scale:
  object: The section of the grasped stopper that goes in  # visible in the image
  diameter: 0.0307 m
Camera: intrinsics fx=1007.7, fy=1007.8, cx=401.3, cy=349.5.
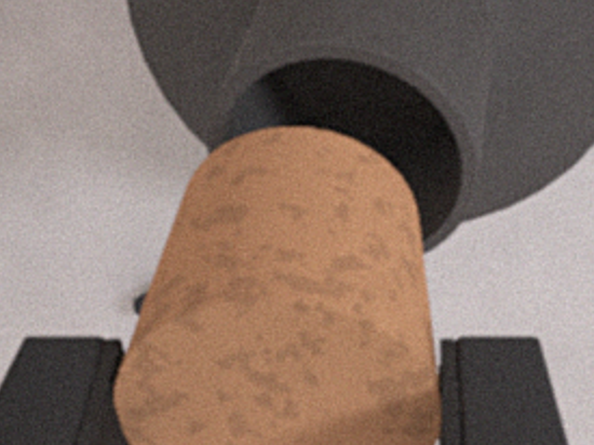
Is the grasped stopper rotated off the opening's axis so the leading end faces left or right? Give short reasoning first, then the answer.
Leading end at (300, 227)
30 mm back along its center line: (280, 418)
If it were straight, that would be at (244, 417)
The difference has a component of 34.7 px right
At about 10.05 px/mm, that's 34.7 / 10.05 = 3.5 mm
Its tail end leans asin(3.5 / 30) = 7° that way, so its leading end points left
Answer: Left

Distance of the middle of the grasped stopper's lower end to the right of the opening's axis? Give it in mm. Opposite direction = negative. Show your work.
Leading end at (300, 227), opening at (341, 167)
Gap along the axis ≈ 12.8 mm
Pushed straight in, it lands at (319, 165)
Its miss has a component of 21.7 px left
Scale that way ≈ 7.78 px/mm
Offset = 21.7 / 7.78 = 2.8 mm
Answer: -2.8

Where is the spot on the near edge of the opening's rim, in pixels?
(371, 65)

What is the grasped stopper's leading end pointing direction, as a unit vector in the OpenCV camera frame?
[0.00, -0.72, 0.69]
